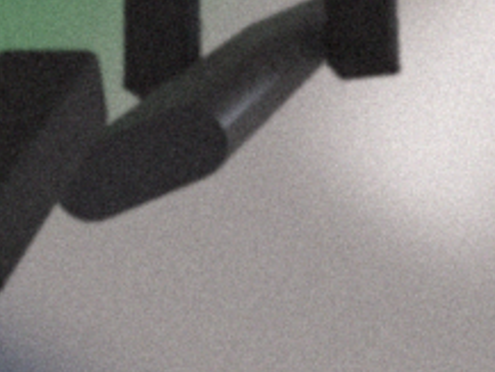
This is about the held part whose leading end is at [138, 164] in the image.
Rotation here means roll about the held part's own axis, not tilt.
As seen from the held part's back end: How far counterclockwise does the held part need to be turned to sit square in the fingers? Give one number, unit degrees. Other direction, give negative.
17
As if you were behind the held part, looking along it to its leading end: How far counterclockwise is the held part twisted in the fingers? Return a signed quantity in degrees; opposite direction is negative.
-17
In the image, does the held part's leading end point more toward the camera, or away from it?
toward
